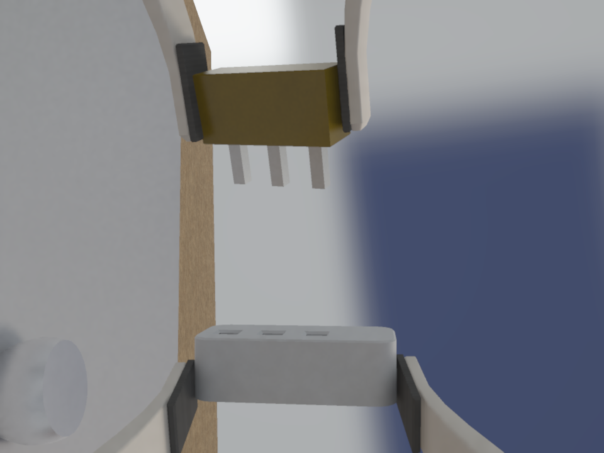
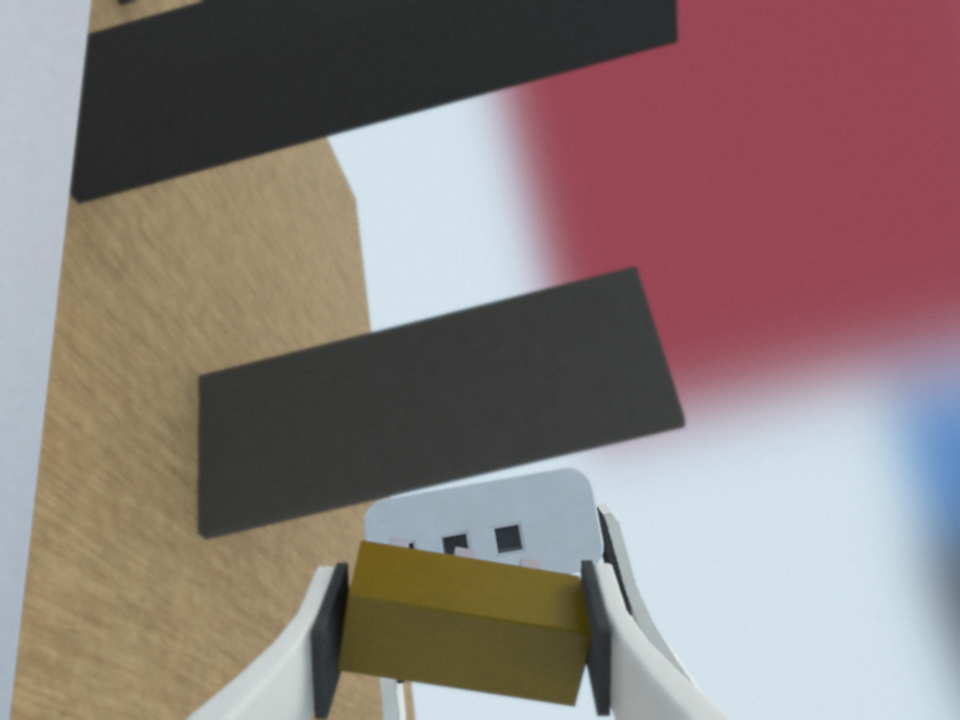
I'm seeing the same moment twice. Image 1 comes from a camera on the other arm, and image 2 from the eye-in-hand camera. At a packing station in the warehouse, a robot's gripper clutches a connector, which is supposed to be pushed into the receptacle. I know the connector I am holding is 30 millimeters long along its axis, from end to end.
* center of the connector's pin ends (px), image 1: [280, 184]
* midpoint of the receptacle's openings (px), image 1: [271, 332]
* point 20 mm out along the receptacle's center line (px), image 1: [271, 257]
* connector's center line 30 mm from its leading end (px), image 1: [267, 70]
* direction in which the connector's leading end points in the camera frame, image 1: [0.10, 0.93, 0.37]
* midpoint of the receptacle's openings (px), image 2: [455, 548]
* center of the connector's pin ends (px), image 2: [463, 557]
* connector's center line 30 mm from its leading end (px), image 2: [464, 651]
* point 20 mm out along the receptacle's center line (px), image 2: [453, 555]
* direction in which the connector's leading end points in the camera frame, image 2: [-0.02, -0.27, 0.96]
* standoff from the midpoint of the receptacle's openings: 39.8 mm
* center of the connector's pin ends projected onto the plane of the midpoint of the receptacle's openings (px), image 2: [466, 543]
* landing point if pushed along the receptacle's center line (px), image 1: [281, 332]
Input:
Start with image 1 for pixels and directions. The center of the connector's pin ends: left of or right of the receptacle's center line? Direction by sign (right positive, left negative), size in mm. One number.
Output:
+2.7
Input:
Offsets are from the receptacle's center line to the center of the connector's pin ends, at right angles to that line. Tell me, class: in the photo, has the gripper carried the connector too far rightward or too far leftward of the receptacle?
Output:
It has carried it too far rightward.
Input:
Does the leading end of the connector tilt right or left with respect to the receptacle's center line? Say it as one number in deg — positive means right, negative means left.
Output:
+6
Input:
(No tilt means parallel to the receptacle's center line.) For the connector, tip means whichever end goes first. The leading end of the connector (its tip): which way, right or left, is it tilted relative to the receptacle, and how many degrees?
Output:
Right, 6°
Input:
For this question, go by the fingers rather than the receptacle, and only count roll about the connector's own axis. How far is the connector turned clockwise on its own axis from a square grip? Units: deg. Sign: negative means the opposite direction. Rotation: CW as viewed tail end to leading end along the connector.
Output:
+12
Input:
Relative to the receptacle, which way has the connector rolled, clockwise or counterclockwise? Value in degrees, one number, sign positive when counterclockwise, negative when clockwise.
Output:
-20
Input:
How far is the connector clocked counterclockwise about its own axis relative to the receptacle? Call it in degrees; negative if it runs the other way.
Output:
-20
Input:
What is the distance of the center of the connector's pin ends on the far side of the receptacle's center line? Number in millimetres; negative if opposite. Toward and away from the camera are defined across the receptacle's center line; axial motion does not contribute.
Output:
+0.3
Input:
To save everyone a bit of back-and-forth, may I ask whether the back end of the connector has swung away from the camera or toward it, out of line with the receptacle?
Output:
Toward
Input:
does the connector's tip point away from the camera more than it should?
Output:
yes
